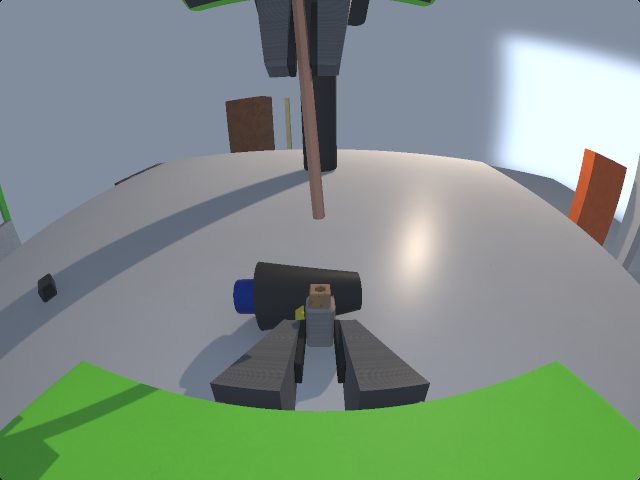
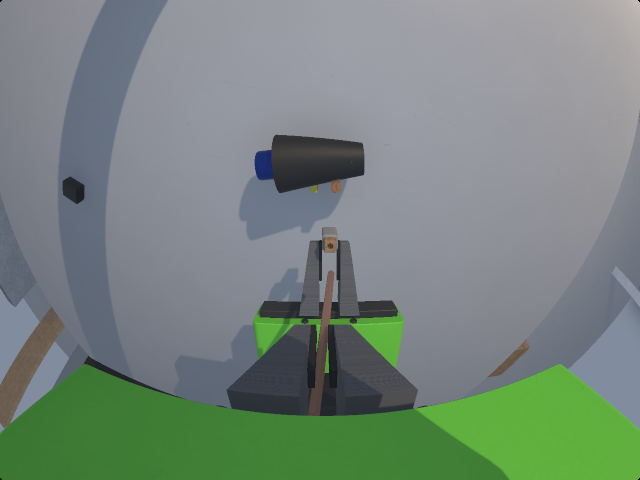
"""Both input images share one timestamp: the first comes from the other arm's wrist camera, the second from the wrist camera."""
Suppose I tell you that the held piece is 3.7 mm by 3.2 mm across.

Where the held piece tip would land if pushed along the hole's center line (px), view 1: (319, 294)
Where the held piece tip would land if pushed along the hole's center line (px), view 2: (329, 252)
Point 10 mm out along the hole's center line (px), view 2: (330, 253)
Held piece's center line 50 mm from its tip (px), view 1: (303, 51)
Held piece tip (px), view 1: (319, 218)

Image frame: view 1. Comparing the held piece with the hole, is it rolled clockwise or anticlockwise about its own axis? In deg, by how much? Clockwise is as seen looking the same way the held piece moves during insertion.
Hard to tell from this view: somewhere between 23 degrees clockwise and 15 degrees anticlockwise. I'd look again from closer, or from another side.

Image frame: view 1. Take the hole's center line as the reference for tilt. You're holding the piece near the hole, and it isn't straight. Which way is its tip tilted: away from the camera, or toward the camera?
away
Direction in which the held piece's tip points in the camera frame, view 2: [0.10, -0.41, 0.91]
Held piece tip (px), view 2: (331, 272)
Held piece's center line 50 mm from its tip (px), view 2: (322, 345)
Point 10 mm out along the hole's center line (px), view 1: (319, 262)

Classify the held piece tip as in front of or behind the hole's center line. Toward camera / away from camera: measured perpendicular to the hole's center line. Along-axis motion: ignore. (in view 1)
In front

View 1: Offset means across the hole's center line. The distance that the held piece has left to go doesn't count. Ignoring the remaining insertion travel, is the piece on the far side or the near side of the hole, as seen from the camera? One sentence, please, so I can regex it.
It is on the near side.

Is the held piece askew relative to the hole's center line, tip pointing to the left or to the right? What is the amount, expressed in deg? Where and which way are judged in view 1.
Right, 5 degrees

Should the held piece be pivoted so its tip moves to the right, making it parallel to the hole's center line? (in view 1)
No
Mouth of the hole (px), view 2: (330, 246)
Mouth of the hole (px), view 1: (319, 288)

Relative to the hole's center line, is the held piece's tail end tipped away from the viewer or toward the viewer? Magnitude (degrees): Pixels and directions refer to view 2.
Away, 3 degrees

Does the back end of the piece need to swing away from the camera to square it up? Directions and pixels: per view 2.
No
